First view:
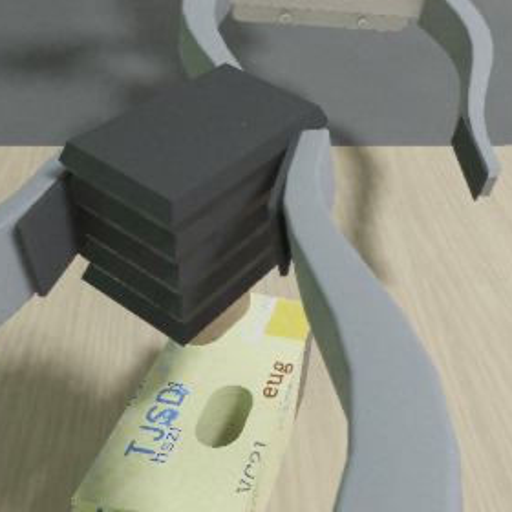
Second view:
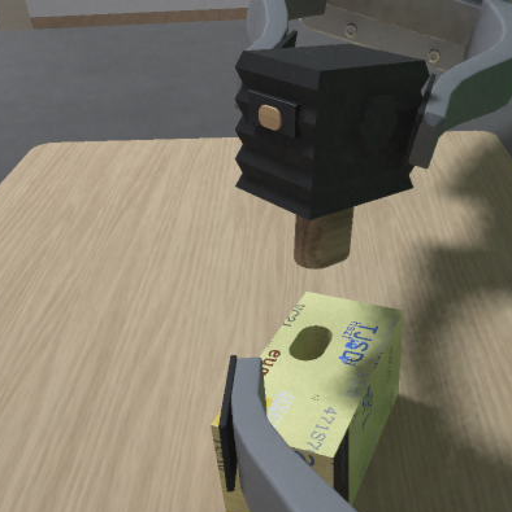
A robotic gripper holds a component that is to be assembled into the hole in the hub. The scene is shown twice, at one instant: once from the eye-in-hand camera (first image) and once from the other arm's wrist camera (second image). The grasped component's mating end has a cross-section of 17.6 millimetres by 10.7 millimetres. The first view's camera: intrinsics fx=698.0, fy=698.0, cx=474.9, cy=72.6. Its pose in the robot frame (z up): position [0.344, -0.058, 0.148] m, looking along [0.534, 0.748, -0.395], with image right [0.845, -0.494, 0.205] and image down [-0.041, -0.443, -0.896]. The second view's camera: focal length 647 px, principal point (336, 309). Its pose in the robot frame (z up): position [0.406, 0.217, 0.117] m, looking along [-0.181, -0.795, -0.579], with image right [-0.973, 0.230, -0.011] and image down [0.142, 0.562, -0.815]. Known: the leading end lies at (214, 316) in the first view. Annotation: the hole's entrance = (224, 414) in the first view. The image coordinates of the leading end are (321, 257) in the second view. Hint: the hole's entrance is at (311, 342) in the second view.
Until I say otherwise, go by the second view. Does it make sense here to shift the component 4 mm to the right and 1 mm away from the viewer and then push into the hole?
No. That move goes the wrong way. Swing the component's tail end 5.3° to the left and 5.1° toward the viewer, pivoting on its leading end. Twist it 24.2° anticlockwise, as seen from its tail end. Shift the component 4 mm to the left and 1 mm away from the viewer. Then guide it straight in.

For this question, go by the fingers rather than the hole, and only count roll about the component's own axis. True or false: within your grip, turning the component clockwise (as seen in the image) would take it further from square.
True

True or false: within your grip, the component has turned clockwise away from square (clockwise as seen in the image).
True

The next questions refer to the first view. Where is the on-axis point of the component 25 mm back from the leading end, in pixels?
(209, 234)

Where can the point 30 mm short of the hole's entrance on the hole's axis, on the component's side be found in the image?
(233, 321)

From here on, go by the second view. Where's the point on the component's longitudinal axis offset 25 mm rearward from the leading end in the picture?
(328, 171)

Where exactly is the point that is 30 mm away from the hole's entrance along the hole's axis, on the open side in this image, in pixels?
(307, 258)

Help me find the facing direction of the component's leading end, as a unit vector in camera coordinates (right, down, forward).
[-0.08, 0.86, 0.50]

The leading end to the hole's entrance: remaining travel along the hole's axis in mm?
31 mm

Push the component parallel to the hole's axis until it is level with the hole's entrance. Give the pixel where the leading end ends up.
(324, 344)

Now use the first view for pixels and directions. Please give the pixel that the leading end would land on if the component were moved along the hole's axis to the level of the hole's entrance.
(207, 413)

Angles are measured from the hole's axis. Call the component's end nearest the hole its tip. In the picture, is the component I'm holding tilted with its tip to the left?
No

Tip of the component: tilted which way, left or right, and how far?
4.9° to the right
